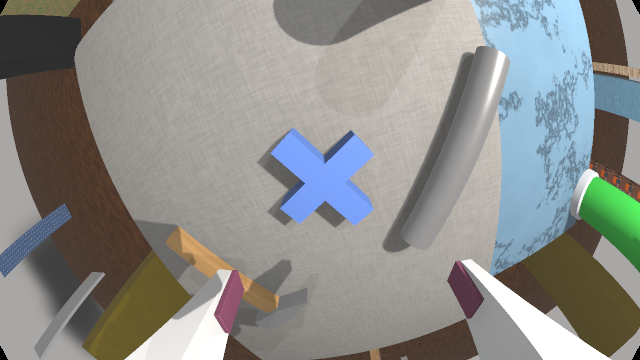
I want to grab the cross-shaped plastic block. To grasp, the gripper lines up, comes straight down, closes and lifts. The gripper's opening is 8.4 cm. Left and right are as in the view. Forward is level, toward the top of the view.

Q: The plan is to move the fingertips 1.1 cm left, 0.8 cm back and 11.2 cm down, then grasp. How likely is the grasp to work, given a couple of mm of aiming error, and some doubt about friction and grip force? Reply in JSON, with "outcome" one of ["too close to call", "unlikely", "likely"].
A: {"outcome": "likely"}

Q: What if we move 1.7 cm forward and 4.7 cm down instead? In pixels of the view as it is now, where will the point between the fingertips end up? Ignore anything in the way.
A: [343, 188]

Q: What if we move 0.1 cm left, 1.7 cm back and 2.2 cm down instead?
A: [342, 272]

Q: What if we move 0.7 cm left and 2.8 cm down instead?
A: [329, 238]

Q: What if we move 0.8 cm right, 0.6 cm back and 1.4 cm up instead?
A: [377, 320]

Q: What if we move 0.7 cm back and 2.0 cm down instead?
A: [345, 260]

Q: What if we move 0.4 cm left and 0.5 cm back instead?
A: [339, 290]

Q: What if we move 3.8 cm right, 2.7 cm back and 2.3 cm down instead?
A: [409, 279]
